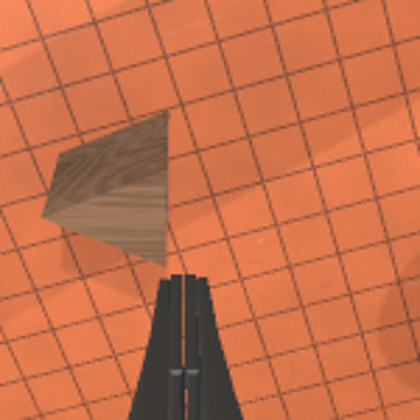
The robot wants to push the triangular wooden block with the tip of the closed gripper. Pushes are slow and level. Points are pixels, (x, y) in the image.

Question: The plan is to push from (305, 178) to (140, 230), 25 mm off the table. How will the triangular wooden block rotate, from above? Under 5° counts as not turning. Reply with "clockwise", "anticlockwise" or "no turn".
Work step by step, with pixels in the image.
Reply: In the image, it goes mostly left.
The center of mass is at (128, 184). Projected to the push's height, it's at (127, 193).
The push's line passes below the center of mass.
Pushing left, below the center of mass, turns it clockwise.
Answer: clockwise
